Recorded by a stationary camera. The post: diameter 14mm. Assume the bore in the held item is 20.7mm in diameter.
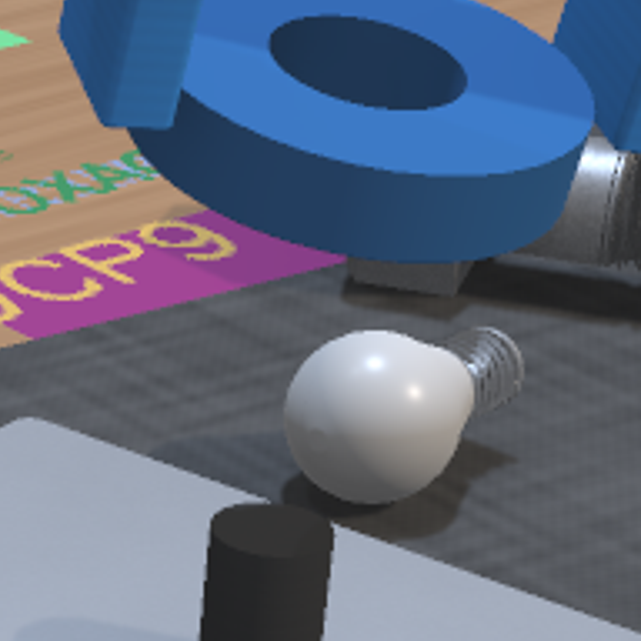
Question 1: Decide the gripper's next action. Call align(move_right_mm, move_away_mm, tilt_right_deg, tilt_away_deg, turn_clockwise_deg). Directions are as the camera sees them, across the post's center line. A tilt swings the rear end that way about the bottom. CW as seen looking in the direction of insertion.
align(-3.0, 3.9, -9, 7, 0)

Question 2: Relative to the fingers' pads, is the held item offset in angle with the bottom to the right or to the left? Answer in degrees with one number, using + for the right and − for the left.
0
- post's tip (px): (272, 528)
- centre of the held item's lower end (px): (342, 148)
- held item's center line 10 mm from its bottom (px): (367, 63)
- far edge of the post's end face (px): (275, 502)
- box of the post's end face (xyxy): [210, 501, 334, 556]
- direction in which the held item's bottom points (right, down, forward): [-0.11, 0.79, 0.60]
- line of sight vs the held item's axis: 64°
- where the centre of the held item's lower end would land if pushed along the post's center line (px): (297, 547)
